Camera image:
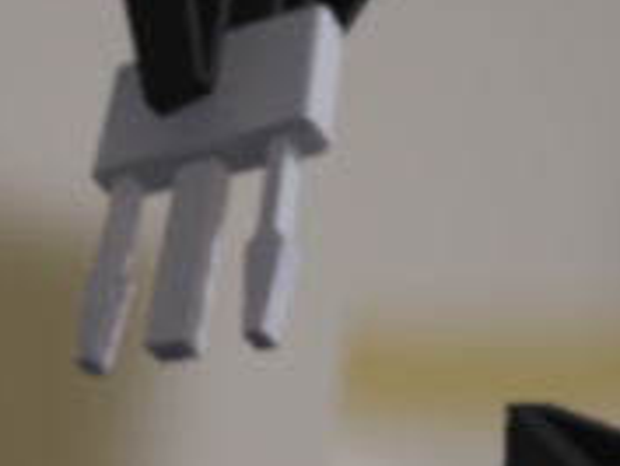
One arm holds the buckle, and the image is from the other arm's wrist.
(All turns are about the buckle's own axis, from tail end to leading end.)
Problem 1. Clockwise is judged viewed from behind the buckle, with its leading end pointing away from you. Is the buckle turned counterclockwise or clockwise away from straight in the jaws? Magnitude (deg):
Counterclockwise, 9°

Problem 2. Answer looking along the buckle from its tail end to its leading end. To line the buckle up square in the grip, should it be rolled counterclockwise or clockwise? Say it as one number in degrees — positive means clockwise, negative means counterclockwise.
9
